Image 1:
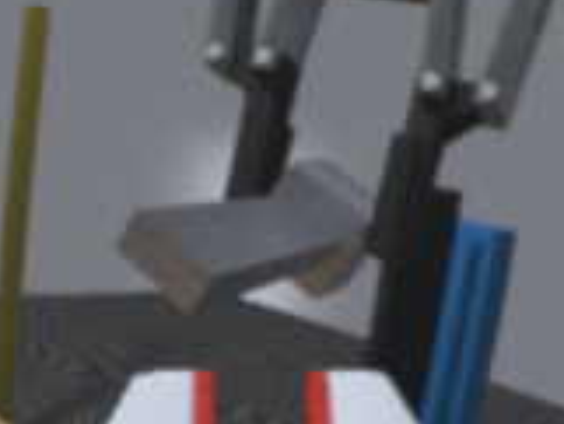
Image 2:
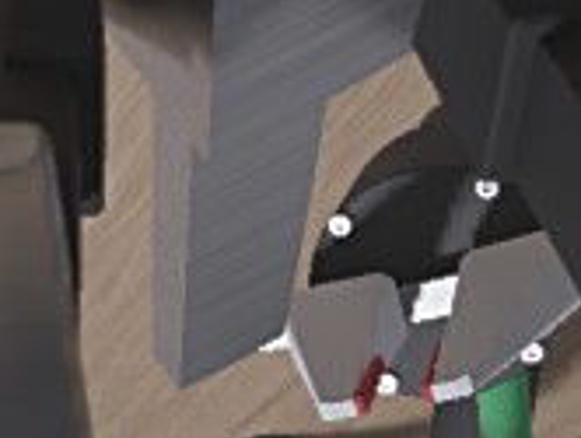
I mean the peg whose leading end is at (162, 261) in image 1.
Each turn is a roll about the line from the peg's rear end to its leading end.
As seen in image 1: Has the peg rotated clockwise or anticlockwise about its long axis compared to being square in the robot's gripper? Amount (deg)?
clockwise, 26.1 deg
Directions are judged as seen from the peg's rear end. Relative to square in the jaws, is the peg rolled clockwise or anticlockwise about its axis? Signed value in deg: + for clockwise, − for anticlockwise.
-26.1
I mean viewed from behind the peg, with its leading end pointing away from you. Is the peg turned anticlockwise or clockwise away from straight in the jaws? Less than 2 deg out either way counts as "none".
anticlockwise
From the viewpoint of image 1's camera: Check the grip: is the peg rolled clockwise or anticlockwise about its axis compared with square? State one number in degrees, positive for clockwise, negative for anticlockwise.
26.1
